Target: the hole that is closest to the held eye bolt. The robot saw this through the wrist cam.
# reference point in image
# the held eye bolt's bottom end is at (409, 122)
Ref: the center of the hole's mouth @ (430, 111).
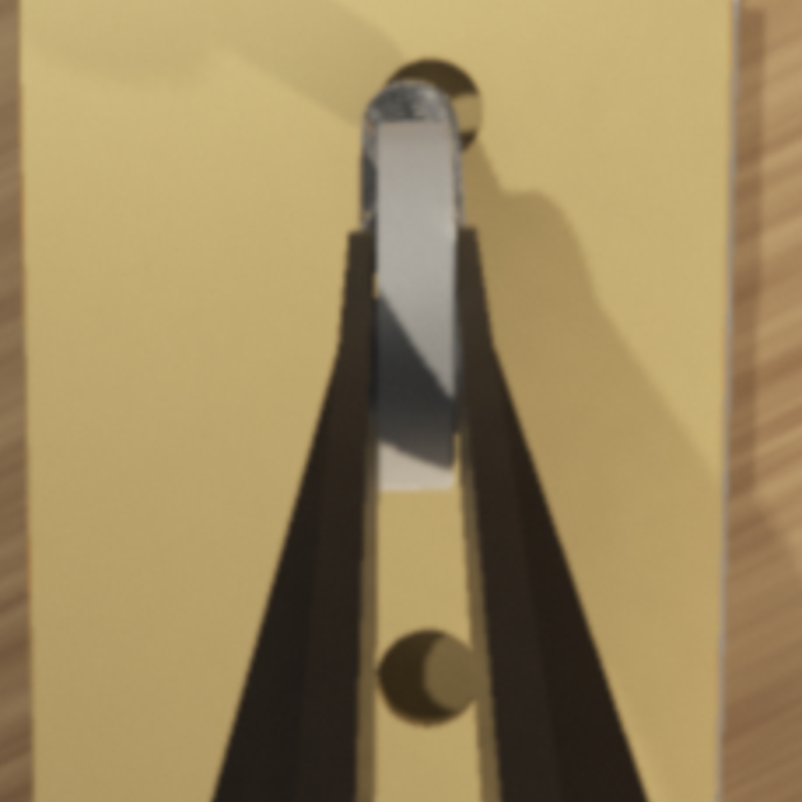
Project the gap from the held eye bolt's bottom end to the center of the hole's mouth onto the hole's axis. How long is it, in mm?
Can't tell exactly when looking along the axis: about 0 to 13 mm. A side view would help.

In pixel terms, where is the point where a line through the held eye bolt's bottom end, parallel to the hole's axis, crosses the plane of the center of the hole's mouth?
(411, 116)

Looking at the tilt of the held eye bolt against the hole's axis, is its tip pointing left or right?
Left

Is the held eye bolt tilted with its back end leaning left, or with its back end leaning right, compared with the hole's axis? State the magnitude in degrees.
Right, 3°

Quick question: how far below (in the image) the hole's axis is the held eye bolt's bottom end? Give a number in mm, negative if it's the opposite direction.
+0.6

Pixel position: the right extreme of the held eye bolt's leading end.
(456, 120)

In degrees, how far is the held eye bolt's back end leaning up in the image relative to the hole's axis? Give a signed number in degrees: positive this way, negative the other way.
-19

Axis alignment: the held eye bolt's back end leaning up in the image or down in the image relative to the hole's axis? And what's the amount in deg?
Down, 19°

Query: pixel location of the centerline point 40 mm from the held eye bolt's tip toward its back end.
(415, 345)

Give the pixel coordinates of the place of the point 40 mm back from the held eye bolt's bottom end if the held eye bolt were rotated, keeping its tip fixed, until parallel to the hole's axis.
(389, 196)
